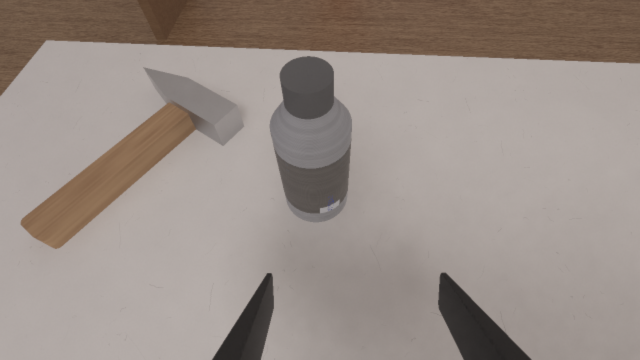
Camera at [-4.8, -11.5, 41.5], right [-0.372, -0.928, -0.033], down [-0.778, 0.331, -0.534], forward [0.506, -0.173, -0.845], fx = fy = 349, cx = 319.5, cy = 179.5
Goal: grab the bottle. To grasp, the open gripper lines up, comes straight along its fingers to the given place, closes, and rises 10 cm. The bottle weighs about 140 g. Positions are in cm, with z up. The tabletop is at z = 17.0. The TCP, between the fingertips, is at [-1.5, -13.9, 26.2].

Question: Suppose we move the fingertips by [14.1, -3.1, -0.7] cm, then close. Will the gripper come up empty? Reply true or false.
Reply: false
